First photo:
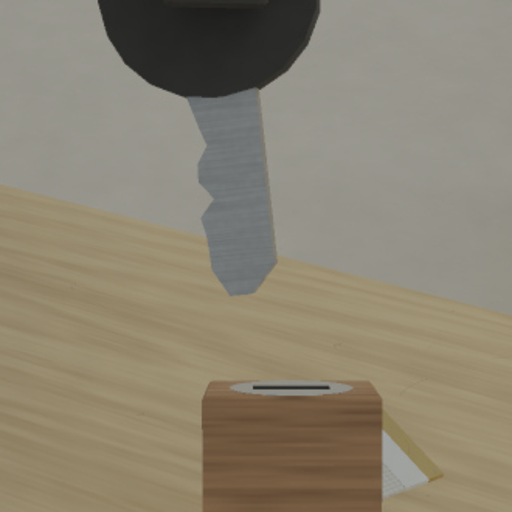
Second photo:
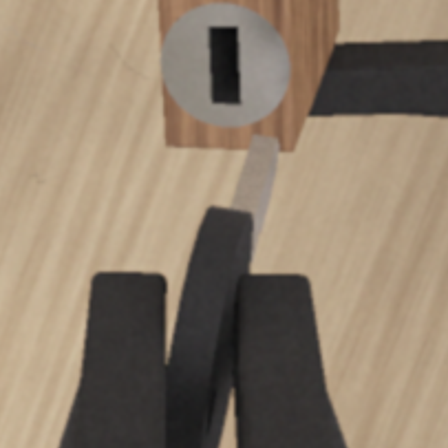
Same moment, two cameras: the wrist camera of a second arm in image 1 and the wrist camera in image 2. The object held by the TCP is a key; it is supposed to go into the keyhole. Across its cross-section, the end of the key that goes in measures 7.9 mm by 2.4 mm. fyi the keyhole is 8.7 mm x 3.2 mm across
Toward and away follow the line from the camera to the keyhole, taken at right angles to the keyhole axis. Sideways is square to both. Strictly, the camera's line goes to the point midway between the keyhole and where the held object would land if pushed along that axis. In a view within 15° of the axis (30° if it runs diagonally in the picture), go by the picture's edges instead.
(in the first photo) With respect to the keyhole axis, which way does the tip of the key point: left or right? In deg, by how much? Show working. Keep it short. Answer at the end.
Tip at [242, 294]
20 mm back along its center line: [222, 107]
If it were straight, that would be at [242, 106]
The difference has a component of 20.1 px left
At about 9.42 px/mm, that's 20.1 / 9.42 = 2.1 mm
Its back end leans asin(2.1 / 20) = 6° that way, so its tip points right
So: 6° right
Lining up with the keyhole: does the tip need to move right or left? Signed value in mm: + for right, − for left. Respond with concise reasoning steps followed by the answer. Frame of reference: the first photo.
Tip at [242, 294], keyhole at [291, 387]
Gap along the axis ≈ 10.9 mm
Pushed straight in, it lands at [243, 394]
Its miss has a component of 48.1 px left
Scale that way ≈ 9.04 px/mm
Offset = 48.1 / 9.04 = 5.3 mm
So: 5.3
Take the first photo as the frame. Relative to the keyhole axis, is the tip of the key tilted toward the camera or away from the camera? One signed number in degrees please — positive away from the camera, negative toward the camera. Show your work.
Tip at [242, 294]
20 mm back along its center line: [222, 107]
If it were straight, that would be at [242, 106]
The difference has a component of 0.2 px toward the camera
At about 1.02 px/mm, that's 0.2 / 1.02 = 0.2 mm
Its back end leans asin(0.2 / 20) = 1° that way, so its tip points away from the camera
So: 1
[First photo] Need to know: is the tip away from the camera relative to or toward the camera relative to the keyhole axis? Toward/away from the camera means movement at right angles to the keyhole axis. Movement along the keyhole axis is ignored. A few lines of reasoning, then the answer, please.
The first photo: tip at [242, 294], keyhole at [291, 387]
The second photo: tip at [266, 156], keyhole at [224, 65]
Let g be the gap along the axis, d the offset away from the first photo's camera, and s the offset to the right in the first photo
s ≈ -5.3 mm
In the first photo it looks 10.0 mm out along the axis: 0.99 g + 0.12 d = 10.0
In the second photo it looks 7.8 mm across the axis (right is positive): -0.88 d - 0.47 s = 7.8
Solving: g = 10.8 mm, d = -6.0 mm
So: Toward
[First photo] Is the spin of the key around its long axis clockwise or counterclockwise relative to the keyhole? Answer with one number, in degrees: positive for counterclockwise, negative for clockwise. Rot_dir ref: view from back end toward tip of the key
-9
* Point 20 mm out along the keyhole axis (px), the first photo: [291, 210]
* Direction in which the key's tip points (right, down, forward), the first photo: [0.11, 0.99, 0.09]
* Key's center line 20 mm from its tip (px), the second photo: [232, 267]
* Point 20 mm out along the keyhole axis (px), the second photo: [185, 139]
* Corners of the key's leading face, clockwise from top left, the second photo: [255, 143], [279, 147], [276, 168], [253, 164]
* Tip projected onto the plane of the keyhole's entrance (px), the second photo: [283, 114]
